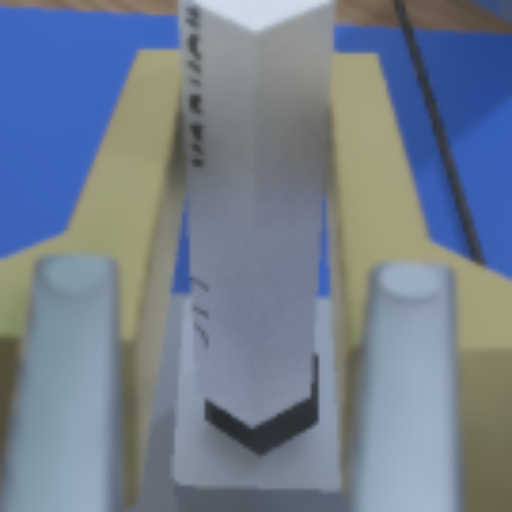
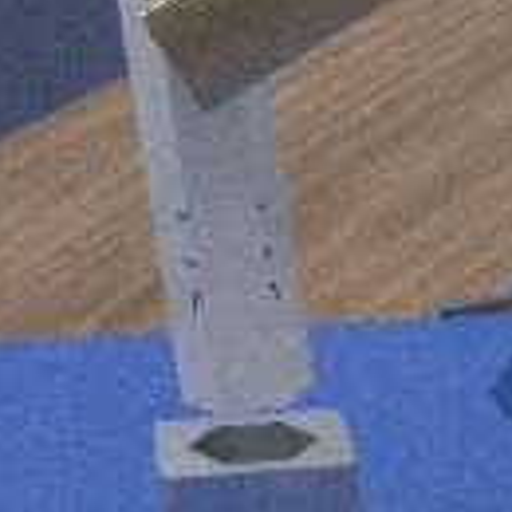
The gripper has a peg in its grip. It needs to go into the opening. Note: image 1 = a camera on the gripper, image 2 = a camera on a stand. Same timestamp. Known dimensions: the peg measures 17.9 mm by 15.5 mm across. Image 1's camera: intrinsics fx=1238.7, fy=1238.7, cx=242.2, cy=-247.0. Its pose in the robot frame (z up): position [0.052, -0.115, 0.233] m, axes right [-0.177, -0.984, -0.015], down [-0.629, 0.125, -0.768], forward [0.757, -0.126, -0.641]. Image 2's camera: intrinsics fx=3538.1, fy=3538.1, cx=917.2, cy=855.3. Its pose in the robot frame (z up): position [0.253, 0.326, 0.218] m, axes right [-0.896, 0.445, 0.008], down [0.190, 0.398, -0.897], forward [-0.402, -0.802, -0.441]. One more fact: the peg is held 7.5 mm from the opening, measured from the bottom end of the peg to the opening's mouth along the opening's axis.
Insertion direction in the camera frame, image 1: [0.02, 0.77, 0.64]
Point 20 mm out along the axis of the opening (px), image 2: [242, 302]
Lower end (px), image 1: [254, 361]
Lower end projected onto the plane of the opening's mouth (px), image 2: [252, 445]
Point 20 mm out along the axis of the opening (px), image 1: [261, 319]
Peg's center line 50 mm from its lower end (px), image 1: [256, 130]
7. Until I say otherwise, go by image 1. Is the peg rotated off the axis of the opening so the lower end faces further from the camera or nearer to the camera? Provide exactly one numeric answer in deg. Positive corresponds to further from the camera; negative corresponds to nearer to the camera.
-4
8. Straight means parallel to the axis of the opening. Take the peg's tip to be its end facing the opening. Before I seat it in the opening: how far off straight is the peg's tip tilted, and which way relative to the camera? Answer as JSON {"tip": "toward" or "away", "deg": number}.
{"tip": "toward", "deg": 4}
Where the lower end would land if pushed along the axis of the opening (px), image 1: [254, 385]
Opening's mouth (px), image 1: [262, 386]
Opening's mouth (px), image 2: [253, 442]
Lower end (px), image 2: [248, 393]
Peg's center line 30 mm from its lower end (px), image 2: [215, 178]
